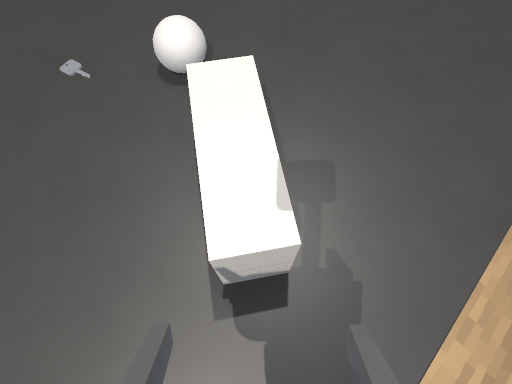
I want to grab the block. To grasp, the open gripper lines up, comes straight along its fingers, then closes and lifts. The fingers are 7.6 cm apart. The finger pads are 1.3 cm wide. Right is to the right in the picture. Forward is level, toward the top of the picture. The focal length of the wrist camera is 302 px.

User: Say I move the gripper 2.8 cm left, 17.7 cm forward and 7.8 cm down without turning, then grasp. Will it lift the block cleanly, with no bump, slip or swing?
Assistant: No

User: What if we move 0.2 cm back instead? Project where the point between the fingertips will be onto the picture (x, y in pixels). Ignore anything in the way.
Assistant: (257, 338)

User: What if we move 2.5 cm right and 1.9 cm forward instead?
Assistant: (313, 287)
